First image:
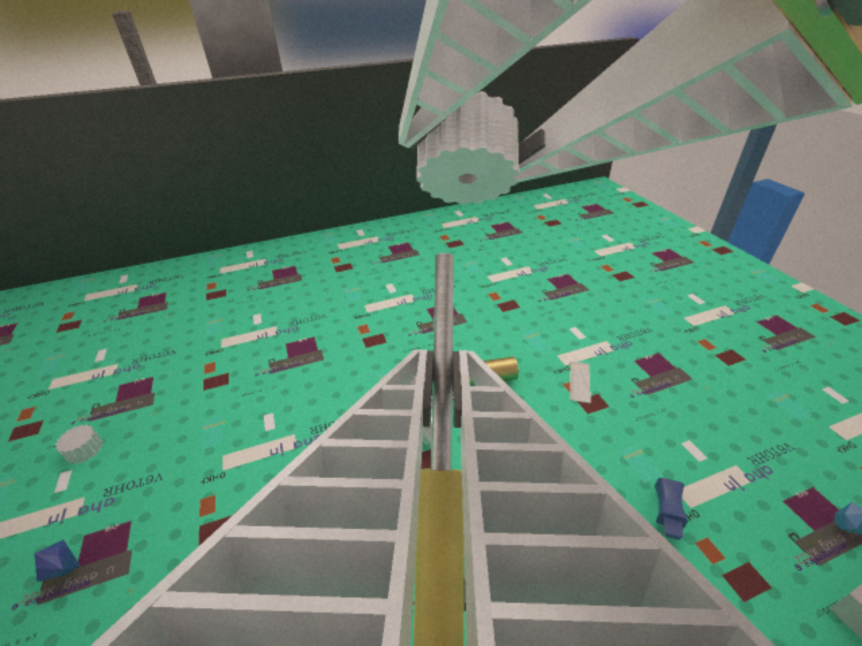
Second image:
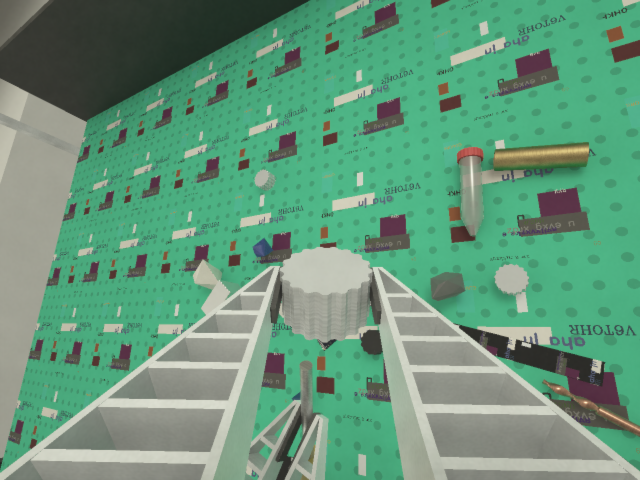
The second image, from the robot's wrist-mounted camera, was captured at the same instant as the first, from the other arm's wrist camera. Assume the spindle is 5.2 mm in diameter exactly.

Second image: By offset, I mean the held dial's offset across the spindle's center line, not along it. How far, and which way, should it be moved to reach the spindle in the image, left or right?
7.5 mm left
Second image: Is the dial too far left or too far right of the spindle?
right
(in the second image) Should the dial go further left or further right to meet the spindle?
left
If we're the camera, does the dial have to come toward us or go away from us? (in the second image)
away from us
